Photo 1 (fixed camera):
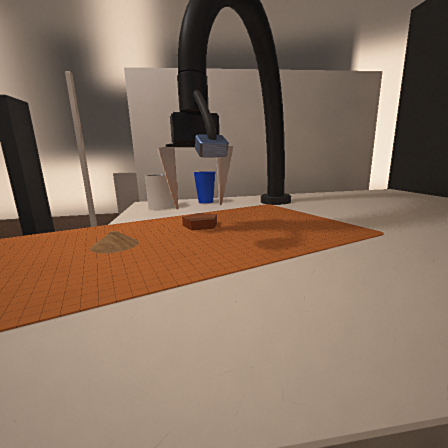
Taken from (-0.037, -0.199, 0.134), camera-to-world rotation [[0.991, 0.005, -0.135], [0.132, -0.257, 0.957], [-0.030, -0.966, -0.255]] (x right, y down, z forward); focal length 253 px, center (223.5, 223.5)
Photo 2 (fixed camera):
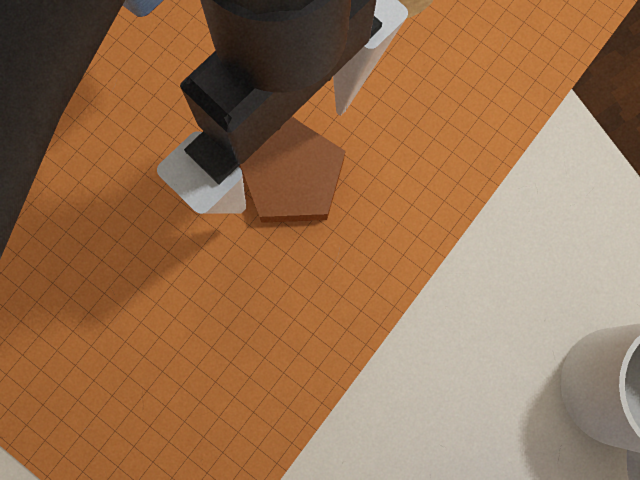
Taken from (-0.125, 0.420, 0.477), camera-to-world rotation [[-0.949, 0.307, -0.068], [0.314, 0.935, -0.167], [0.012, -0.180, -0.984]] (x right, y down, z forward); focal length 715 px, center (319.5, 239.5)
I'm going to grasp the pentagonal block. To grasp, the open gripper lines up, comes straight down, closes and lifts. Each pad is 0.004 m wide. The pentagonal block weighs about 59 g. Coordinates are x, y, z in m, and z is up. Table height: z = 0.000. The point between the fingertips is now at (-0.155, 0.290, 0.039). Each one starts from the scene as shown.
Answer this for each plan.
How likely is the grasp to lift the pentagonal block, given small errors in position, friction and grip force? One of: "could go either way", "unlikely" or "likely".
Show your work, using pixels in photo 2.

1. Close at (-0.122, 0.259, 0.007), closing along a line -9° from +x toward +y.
Open fingertips: (171, 155) and (294, 135)
Their height above the table: 0.007 m
Way in: a finger hits the pentagonal block at (294, 127).
Answer: unlikely

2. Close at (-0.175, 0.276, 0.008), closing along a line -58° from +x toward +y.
Open fingertips: (266, 107) and (362, 183)
Their height above the table: 0.008 m
Way in: clear.
The fingers overlap it by 0.011 m from their tips.
Width at the pads: 0.049 m
Once gripped, the pads press on it about 20° from head-on.
Weight: about 59 g
Center of mass: (292, 173), 0.026 m horizontally from the middle of where it's gripped
The pads can hold that.
Answer: likely

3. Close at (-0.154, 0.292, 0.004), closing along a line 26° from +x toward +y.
Open fingertips: (248, 220) and (337, 135)
Their height above the table: 0.004 m
Way in: clear.
The fingers overlap it by 0.015 m from their tips.
Width at the pads: 0.067 m
Once gripped, the pads press on it about 20° from head-on.
Weight: about 59 g
Center of mass: (292, 173), 0.003 m horizontally from the middle of where it's gripped
The pads can hold that.
Answer: likely

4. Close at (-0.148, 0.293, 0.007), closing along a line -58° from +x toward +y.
Open fingertips: (237, 142) and (333, 219)
Their height above the table: 0.007 m
Way in: clear.
The fingers overlap it by 0.012 m from their tips.
Width at the pads: 0.070 m
Once gripped, the pads press on it about 5° from head-on.
Weight: about 59 g
Center of mass: (292, 173), 0.007 m horizontally from the middle of where it's gripped
The pads can hold that.
Answer: likely

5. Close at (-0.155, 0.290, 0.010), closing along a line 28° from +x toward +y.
Open fingertips: (248, 216) and (336, 129)
Their height above the table: 0.010 m
Way in: clear.
The fingers overlap it by 0.009 m from their tips.
Width at the pads: 0.065 m
Once gripped, the pads press on it about 20° from head-on.
Weight: about 59 g
Center of mass: (292, 173), 0.001 m horizontally from the middle of where it's gripped
The pads can hold that.
Answer: likely

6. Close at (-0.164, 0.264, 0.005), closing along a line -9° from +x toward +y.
Open fingertips: (233, 145) and (355, 125)
Their height above the table: 0.005 m
Way in: clear.
The fingers overlap it by 0.013 m from their tips.
They meet a corner or a slope.
That's too steep for friction to hold.
Answer: unlikely
